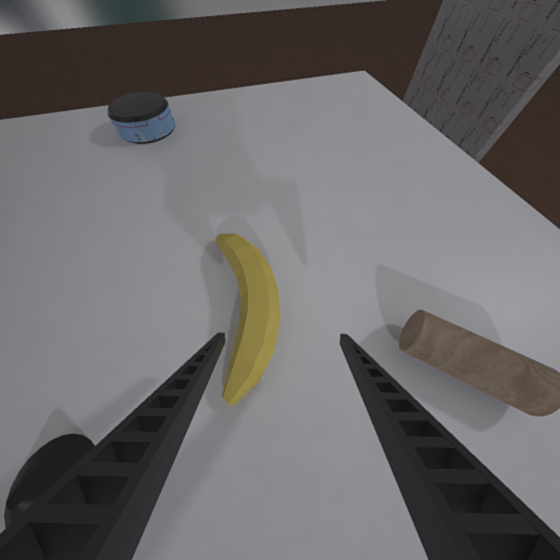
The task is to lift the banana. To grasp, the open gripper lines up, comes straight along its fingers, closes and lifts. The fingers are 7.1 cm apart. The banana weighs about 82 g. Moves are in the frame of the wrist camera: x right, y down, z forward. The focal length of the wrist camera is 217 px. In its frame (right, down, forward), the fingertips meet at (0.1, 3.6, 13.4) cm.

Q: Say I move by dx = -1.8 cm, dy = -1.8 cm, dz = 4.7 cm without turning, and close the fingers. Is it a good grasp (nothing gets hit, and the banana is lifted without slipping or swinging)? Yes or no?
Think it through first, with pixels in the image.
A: Open fingertips: (217, 301) and (302, 301)
Their height above the table: 1.5 cm
Way in: clear.
The fingers overlap it by 2.2 cm from their tips.
Width at the pads: 3.2 cm
Once gripped, the pads press on it about 5° from head-on.
Weight: about 82 g
Center of mass: (250, 295)
The pads can hold that.
Answer: Yes
